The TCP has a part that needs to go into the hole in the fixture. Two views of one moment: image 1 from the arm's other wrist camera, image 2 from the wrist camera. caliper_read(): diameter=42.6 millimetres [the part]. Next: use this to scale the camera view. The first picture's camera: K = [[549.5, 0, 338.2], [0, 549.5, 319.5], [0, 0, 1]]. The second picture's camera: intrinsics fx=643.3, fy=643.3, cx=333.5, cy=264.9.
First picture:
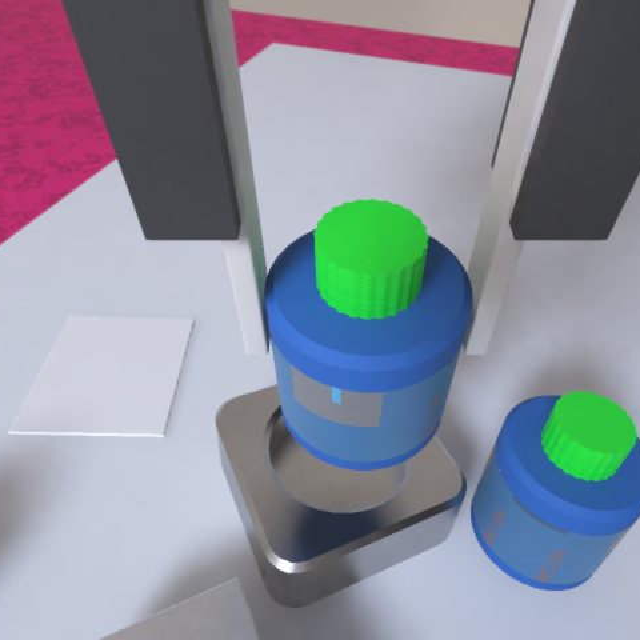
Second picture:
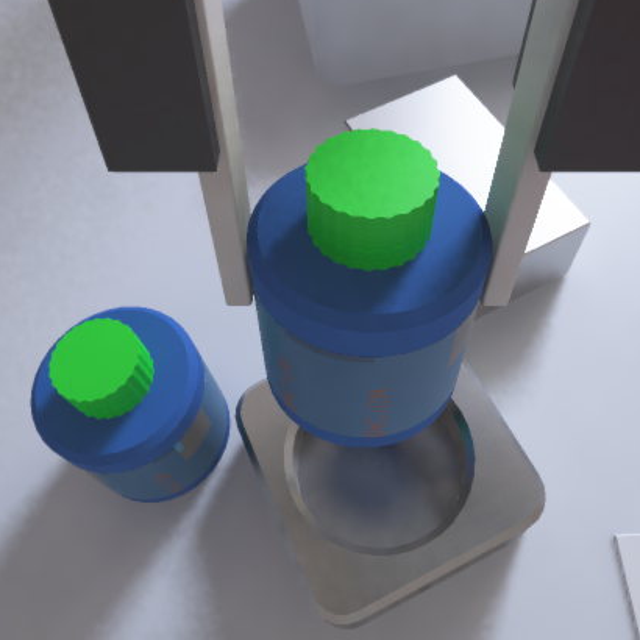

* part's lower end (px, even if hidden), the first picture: (361, 398)
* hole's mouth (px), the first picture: (340, 441)
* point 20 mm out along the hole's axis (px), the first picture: (344, 400)
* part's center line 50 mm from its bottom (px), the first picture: (369, 261)
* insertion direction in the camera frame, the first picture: [-0.06, 0.75, 0.66]
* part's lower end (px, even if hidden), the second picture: (361, 362)
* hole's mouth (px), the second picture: (378, 452)
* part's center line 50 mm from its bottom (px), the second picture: (370, 201)
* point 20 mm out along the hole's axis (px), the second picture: (378, 428)
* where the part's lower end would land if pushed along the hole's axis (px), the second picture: (364, 412)
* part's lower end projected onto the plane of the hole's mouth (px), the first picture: (351, 471)
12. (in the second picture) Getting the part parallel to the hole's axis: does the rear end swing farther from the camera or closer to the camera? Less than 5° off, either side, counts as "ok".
closer
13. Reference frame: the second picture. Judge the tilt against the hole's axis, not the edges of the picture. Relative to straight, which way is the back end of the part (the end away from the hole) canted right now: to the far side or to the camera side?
Far side
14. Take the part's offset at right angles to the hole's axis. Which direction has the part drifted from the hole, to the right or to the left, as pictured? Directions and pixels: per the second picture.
It has drifted to the left.
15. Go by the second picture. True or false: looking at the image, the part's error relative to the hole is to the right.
False
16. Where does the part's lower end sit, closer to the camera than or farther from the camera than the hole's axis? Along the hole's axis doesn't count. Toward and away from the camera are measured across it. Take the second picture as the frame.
farther
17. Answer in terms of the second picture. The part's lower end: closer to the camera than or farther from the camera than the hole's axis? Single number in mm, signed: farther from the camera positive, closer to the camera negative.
10.9
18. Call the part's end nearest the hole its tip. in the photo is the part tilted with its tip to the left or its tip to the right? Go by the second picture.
left
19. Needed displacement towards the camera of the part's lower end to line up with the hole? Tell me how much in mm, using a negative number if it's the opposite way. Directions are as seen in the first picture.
-10.4
